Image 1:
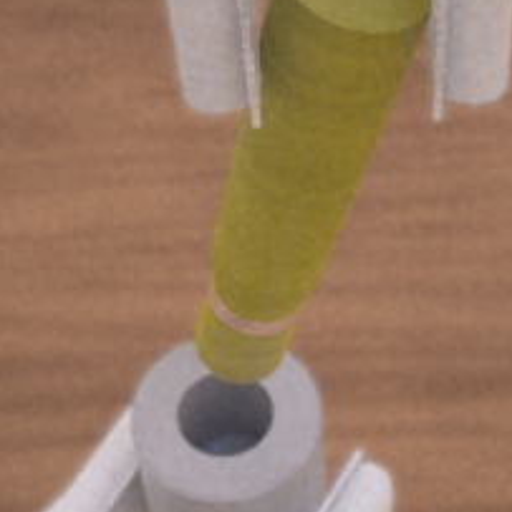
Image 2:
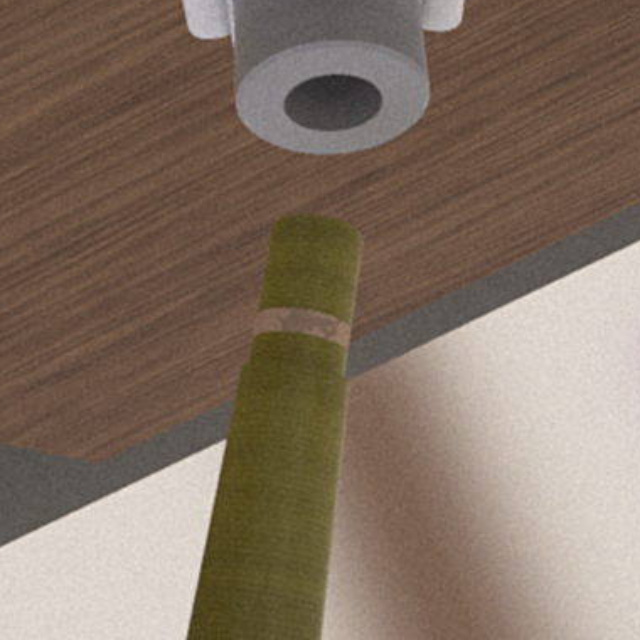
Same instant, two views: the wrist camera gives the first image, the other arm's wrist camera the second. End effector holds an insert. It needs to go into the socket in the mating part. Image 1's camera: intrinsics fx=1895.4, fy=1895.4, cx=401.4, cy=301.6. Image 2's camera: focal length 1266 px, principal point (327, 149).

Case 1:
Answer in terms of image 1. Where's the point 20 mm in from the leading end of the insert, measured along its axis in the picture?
(281, 214)
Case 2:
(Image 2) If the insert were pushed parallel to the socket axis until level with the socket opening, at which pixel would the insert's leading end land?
(310, 110)
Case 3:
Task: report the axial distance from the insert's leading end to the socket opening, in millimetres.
12.6
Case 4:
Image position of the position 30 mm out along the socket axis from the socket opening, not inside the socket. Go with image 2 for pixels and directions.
(356, 420)
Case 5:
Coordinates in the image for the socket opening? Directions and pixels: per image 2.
(333, 103)
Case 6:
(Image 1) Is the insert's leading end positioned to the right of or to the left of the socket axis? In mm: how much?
2.1 mm right
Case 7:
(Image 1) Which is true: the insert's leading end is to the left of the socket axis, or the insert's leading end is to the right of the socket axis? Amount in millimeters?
2.1 mm right
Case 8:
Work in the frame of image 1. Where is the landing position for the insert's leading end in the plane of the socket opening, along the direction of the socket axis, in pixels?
(249, 416)
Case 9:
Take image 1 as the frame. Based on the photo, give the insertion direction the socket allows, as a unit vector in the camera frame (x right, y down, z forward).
[0.00, 0.53, 0.85]
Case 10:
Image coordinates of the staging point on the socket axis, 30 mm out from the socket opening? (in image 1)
(195, 230)
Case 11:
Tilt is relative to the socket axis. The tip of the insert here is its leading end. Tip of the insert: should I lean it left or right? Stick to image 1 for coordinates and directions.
Right.
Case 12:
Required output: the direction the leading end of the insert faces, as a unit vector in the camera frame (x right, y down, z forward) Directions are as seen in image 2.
[0.14, -0.89, 0.43]
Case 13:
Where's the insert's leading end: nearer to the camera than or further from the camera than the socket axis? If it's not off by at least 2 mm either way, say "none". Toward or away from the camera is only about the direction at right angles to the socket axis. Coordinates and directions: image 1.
none
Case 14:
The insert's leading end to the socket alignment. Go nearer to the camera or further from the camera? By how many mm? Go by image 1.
0.6 mm further
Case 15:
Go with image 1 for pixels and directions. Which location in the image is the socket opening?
(225, 413)
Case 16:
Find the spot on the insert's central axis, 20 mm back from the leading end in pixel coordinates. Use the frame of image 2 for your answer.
(281, 465)
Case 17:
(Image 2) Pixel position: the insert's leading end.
(318, 231)
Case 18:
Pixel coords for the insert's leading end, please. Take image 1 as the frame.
(239, 345)
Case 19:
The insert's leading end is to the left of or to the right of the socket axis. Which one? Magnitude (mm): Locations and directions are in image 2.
2.1 mm left
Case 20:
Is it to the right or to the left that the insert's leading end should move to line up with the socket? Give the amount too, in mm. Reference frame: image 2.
2.1 mm right
